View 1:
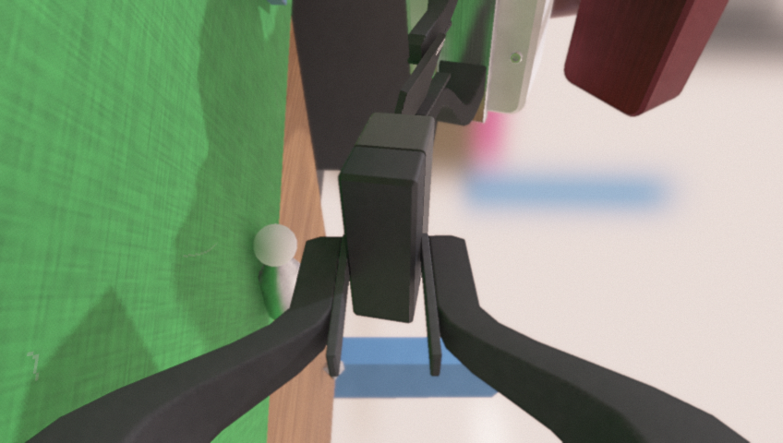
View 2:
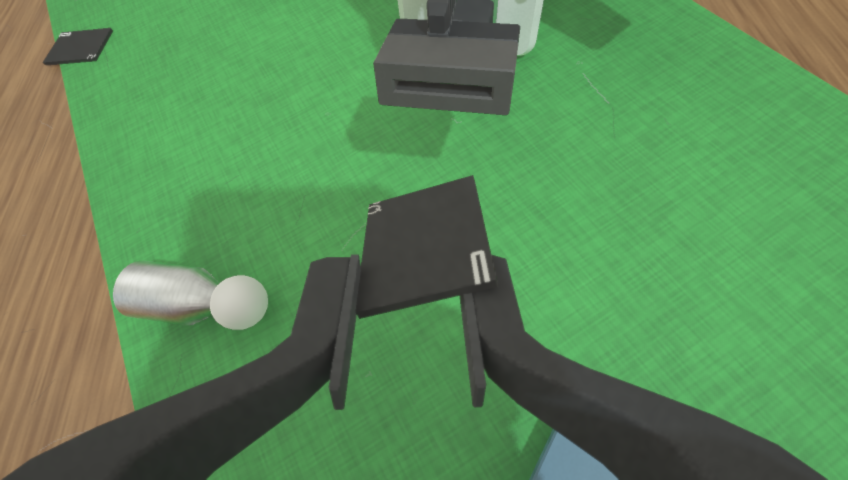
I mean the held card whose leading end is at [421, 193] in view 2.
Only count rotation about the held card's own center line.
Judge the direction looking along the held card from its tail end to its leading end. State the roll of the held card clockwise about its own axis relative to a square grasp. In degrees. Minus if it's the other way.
-17

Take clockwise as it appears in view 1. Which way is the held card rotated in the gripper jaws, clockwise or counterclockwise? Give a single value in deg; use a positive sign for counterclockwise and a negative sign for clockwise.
-17

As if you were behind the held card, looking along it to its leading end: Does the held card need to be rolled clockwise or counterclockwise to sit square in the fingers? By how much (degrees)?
17° clockwise

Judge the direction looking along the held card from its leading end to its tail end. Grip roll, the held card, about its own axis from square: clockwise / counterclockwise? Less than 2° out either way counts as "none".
Clockwise
